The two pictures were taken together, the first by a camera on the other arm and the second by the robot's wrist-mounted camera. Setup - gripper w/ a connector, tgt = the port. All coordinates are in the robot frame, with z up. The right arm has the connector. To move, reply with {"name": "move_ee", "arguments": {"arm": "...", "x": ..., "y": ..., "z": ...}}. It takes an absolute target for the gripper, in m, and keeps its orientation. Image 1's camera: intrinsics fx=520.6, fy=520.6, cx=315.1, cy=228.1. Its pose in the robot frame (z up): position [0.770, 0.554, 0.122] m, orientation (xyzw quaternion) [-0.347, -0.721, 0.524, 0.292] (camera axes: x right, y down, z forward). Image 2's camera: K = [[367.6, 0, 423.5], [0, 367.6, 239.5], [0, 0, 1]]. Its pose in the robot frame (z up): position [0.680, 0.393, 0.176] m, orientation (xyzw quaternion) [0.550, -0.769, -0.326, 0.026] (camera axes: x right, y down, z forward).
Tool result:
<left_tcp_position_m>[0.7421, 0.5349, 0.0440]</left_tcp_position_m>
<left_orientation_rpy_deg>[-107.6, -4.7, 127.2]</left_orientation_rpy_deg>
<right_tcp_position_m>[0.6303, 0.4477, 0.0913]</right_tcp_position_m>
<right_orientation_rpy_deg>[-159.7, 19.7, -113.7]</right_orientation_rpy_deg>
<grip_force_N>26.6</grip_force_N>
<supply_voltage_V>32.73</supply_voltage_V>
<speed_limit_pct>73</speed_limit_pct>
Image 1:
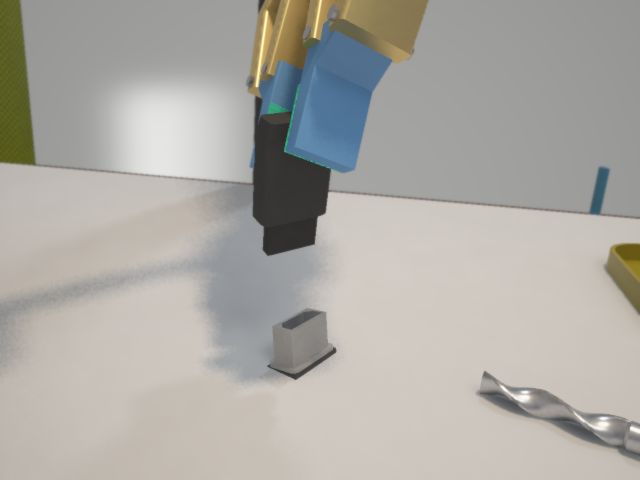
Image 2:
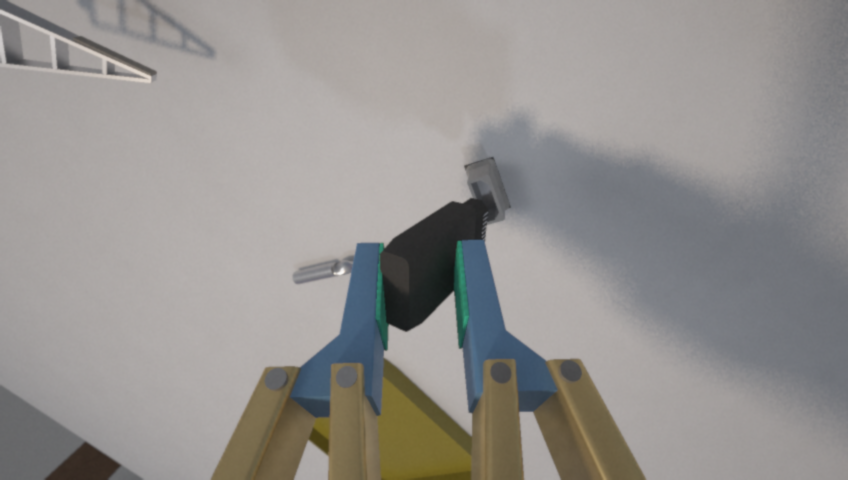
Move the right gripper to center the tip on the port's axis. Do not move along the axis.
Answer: {"name": "move_ee", "arguments": {"arm": "right", "x": 0.6257, "y": 0.4479, "z": 0.0913}}

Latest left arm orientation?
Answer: [-107.6, -4.7, 127.2]

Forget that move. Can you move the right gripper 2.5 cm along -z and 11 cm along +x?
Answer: {"name": "move_ee", "arguments": {"arm": "right", "x": 0.7403, "y": 0.4477, "z": 0.0663}}
